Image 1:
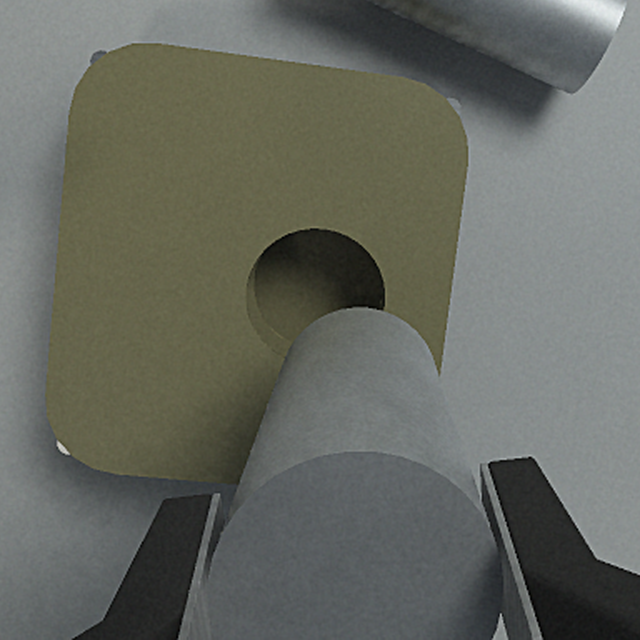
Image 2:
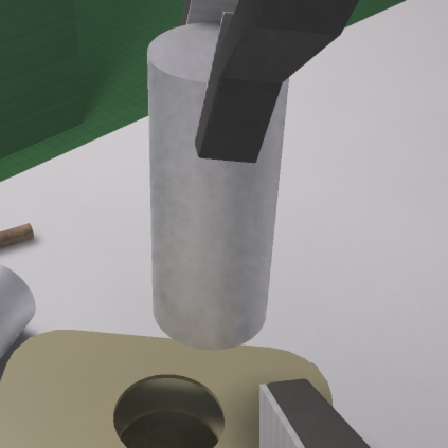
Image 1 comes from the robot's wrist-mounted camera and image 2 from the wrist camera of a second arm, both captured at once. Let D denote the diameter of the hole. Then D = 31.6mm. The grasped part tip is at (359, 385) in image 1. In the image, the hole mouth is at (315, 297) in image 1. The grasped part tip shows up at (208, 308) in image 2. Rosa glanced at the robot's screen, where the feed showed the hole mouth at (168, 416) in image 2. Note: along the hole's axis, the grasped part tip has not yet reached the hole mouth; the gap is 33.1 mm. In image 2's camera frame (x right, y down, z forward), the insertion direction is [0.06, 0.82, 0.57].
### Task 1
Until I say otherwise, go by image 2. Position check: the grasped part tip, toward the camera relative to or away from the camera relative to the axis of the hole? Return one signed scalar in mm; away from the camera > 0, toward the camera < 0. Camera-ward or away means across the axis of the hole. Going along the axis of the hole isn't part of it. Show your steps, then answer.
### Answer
Tip at (208, 308), hole at (168, 416)
Gap along the axis ≈ 33.1 mm
Pushed straight in, it lands at (205, 391)
Its miss has a component of 27.5 px away from the camera
Scale that way ≈ 2.74 px/mm
Offset = 27.5 / 2.74 = 10.0 mm
So: 10.0
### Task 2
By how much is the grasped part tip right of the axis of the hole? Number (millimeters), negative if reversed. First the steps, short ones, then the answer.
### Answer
Tip at (208, 308), hole at (168, 416)
Gap along the axis ≈ 33.1 mm
Pushed straight in, it lands at (205, 391)
Its miss has a component of 36.7 px right
Scale that way ≈ 3.49 px/mm
Offset = 36.7 / 3.49 = 10.5 mm
So: 10.5
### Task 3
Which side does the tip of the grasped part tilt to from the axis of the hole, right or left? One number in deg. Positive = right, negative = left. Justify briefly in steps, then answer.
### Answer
Tip at (208, 308)
30 mm back along its center line: (212, 220)
If it were straight, that would be at (212, 219)
The difference has a component of 0.1 px left
At about 4.11 px/mm, that's 0.1 / 4.11 = 0.0 mm
Its back end leans asin(0.0 / 30) = 0° that way
So: 0
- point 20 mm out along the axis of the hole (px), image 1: (311, 315)
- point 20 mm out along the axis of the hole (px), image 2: (168, 368)
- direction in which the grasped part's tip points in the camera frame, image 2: [0.06, 0.81, 0.58]
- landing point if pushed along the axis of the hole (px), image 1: (357, 344)
